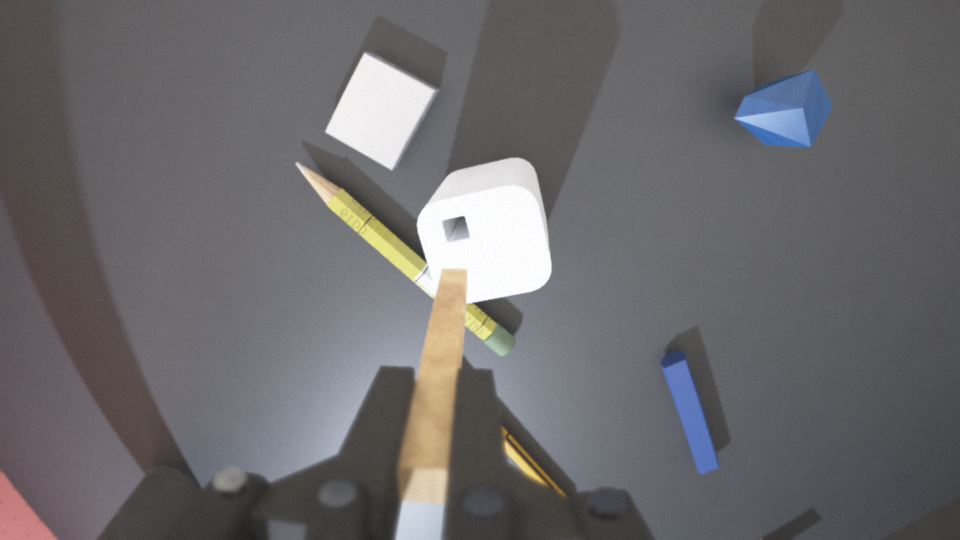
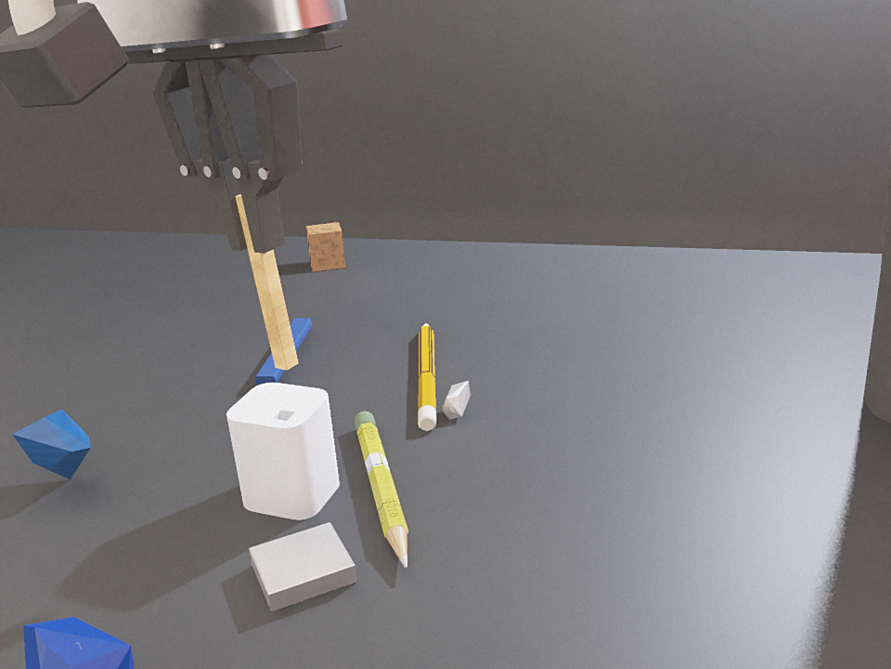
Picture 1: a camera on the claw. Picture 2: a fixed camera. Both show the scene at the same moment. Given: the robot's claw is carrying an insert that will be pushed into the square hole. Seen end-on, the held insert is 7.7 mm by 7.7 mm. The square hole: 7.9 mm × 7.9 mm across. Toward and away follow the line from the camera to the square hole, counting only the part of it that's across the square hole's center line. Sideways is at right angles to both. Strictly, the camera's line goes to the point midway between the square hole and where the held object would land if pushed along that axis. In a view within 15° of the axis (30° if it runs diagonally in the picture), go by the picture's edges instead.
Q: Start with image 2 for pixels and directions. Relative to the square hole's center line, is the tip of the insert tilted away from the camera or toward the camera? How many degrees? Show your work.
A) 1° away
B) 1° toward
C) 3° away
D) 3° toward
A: Tip at (286, 365)
50 mm back along its center line: (263, 260)
If it were straight, that would be at (271, 261)
The difference has a component of 1.8 px away from the camera
At about 0.79 px/mm, that's 1.8 / 0.79 = 2.3 mm
Its tail end leans asin(2.3 / 50) = 3° that way, so its tip points toward the camera
Answer: D
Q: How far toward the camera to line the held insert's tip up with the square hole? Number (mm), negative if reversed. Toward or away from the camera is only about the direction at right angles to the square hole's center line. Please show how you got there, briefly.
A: Image 2: tip at (286, 365), square hole at (283, 415)
Image 1: tip at (454, 280), square hole at (456, 229)
Let g be the gap along the axis, d the offset away from image 2's camera, and s the offset to the right in image 2
s ≈ 4.8 mm
In image 2 it looks 21.8 mm out along the axis: 0.87 g + 0.49 d = 21.8
In image 1 it looks 5.5 mm across the axis (right is positive): 0.95 d - 0.32 s = 5.5
Solving: g = 20.9 mm, d = 7.4 mm
Answer: 7.4
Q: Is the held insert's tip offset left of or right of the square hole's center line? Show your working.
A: Tip at (286, 365), square hole at (283, 415)
Gap along the axis ≈ 20.9 mm
Pushed straight in, it lands at (292, 405)
Its miss has a component of 10.7 px right
Scale that way ≈ 2.23 px/mm
Offset = 10.7 / 2.23 = 4.8 mm
Answer: right
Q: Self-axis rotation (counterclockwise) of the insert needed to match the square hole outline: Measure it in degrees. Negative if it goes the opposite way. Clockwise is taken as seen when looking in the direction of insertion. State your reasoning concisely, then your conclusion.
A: Across its tip, its midline runs from (280, 368) to (292, 361)
Matched to the square hole, that would run from (282, 369) to (291, 361)
So it's rolled about 15° clockwise
Answer: 15
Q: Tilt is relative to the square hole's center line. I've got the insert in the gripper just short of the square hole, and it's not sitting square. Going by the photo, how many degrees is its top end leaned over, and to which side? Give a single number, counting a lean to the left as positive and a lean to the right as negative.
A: 4°
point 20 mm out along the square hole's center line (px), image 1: (446, 251)
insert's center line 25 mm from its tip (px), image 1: (448, 320)
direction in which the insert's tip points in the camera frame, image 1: [0.02, -0.36, 0.93]
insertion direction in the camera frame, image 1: [0.10, -0.37, 0.92]
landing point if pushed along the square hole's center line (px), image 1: (463, 254)
